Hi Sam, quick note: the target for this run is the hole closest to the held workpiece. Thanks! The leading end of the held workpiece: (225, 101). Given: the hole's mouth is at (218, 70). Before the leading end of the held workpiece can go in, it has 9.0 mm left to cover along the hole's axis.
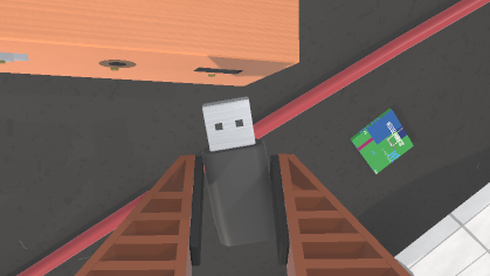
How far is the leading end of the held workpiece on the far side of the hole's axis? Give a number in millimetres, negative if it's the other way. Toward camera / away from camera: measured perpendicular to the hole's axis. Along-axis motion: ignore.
-5.3

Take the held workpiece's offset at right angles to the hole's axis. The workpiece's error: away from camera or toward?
Toward the camera.

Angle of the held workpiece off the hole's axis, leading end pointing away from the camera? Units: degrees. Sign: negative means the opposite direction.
-18

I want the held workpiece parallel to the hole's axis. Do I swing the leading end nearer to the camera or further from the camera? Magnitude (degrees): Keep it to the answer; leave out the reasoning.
18° further

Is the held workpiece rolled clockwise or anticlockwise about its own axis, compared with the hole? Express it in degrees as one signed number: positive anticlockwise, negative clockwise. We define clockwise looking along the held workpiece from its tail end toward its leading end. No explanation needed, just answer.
+22

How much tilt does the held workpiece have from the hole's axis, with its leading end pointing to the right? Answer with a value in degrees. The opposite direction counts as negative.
-9

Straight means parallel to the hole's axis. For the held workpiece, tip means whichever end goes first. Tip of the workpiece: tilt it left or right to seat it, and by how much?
Right by 9°
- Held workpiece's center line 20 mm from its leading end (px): (237, 174)
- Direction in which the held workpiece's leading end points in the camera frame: [-0.17, -0.94, -0.29]
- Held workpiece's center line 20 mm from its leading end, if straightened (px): (226, 179)
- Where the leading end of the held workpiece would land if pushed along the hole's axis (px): (224, 66)
